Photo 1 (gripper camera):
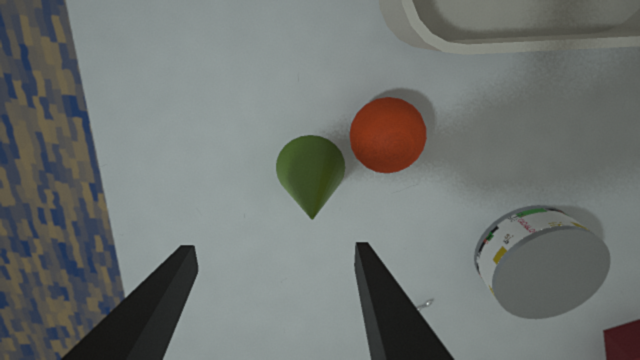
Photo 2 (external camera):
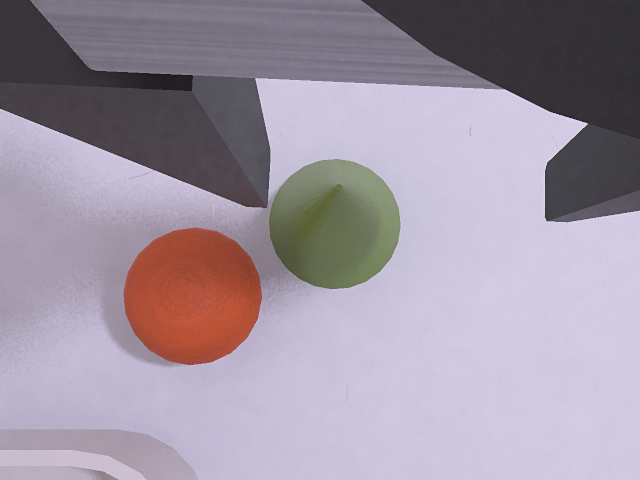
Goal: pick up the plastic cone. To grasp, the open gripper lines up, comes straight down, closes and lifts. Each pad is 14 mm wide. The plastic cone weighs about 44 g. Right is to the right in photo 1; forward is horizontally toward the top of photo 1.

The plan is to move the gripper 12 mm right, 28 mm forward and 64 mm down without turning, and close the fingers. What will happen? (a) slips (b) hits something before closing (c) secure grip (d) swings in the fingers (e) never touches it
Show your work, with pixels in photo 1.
Open fingertips: [246, 142] and [363, 142]
Their height above the table: 48 mm
Way in: clear.
Between the pads: nothing. They close 20 mm to the side of it.
Answer: e

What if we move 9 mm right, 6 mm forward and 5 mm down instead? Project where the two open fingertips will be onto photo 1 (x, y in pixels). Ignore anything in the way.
[220, 237] and [375, 234]

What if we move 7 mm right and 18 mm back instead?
[218, 290] and [367, 287]

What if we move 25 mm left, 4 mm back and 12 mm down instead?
[150, 249] and [296, 247]

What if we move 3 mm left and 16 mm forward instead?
[181, 224] and [348, 221]

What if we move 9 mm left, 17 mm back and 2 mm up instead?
[179, 294] and [332, 290]

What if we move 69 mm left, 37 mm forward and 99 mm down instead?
[124, 112] and [228, 112]

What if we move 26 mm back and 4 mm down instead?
[208, 297] and [351, 293]

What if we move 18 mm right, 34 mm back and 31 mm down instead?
[257, 272] and [377, 269]
